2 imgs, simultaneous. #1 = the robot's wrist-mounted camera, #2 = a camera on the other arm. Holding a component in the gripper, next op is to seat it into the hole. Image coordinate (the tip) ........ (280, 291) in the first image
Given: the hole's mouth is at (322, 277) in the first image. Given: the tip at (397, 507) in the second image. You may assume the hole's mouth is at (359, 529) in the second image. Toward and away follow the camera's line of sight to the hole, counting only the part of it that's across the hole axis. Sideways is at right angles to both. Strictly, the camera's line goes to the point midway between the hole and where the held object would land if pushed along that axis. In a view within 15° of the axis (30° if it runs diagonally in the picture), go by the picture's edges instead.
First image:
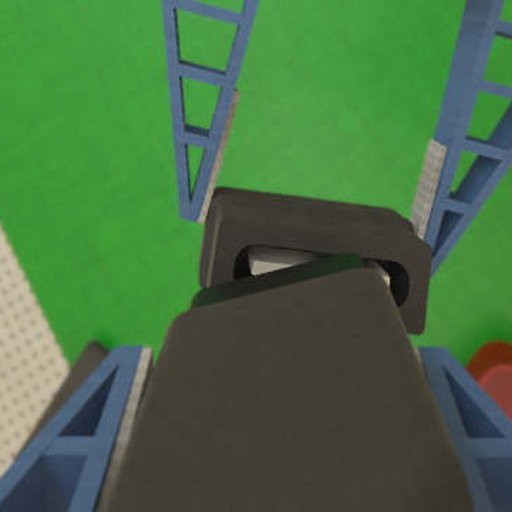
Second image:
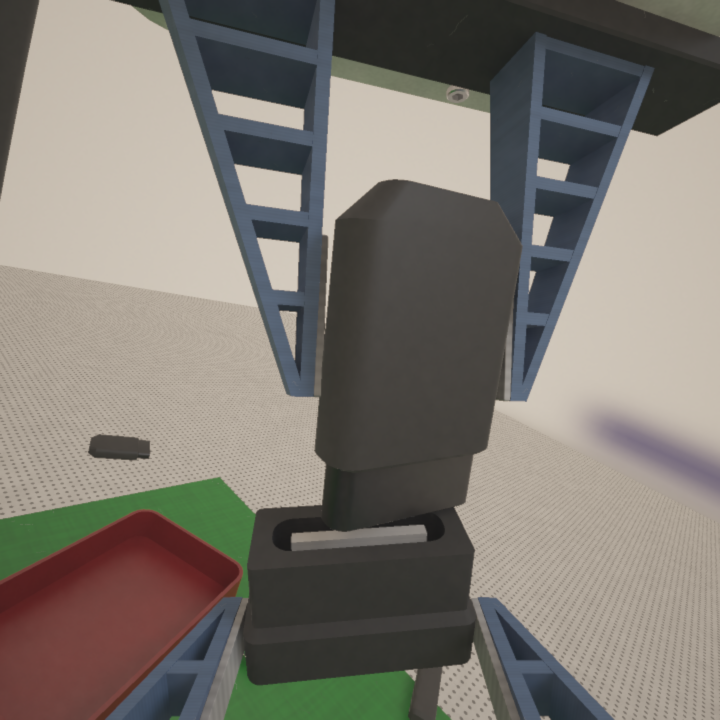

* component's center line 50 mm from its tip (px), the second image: (438, 210)
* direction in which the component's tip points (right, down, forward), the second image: [-0.11, 0.97, 0.20]
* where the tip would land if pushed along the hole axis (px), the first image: (278, 287)

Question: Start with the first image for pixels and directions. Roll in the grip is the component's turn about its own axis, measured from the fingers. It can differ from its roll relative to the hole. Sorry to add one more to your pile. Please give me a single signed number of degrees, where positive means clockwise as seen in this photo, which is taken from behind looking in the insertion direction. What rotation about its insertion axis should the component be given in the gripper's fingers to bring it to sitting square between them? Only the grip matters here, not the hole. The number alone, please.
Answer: 14.0

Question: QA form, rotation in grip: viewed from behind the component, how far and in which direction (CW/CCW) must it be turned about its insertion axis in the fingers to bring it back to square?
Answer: 14.0° CW

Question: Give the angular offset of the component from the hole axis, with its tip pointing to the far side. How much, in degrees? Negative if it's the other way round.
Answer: -1.9

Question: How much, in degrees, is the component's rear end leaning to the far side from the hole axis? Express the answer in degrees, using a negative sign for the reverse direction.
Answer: +1.9

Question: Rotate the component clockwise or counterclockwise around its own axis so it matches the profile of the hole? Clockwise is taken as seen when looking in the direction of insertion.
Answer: clockwise
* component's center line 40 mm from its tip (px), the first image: (281, 479)

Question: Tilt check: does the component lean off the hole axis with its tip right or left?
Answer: right

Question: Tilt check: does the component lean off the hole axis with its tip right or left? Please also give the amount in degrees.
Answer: right, 8.8°
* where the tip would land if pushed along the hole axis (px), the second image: (397, 517)
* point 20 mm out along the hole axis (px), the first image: (351, 324)
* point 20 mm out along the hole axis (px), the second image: (361, 424)
